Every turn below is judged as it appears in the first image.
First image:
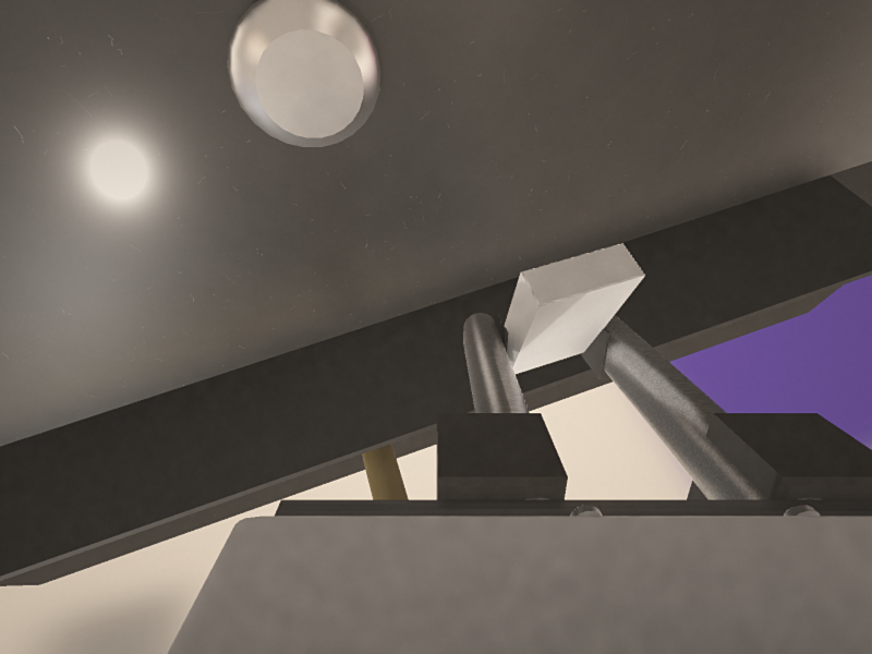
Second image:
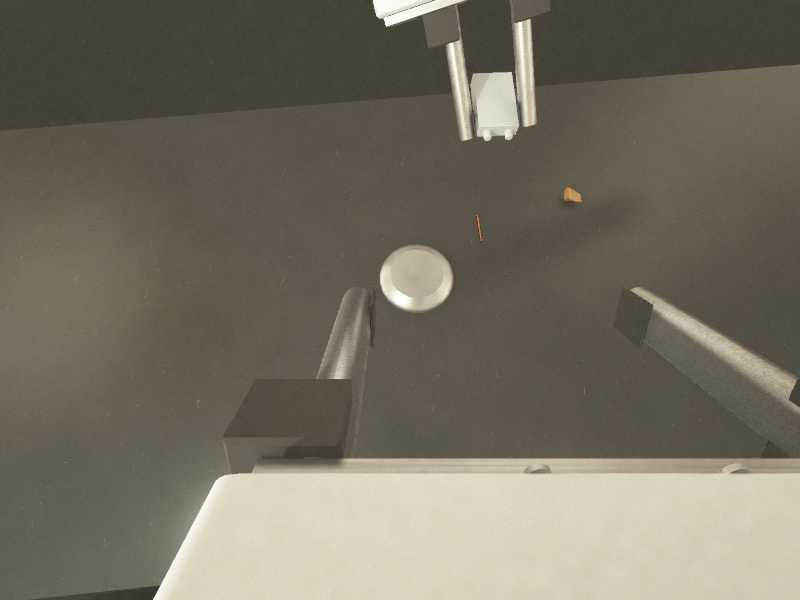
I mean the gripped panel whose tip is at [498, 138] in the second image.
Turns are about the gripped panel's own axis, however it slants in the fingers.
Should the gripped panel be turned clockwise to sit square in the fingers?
Yes
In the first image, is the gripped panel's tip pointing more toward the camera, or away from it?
Away
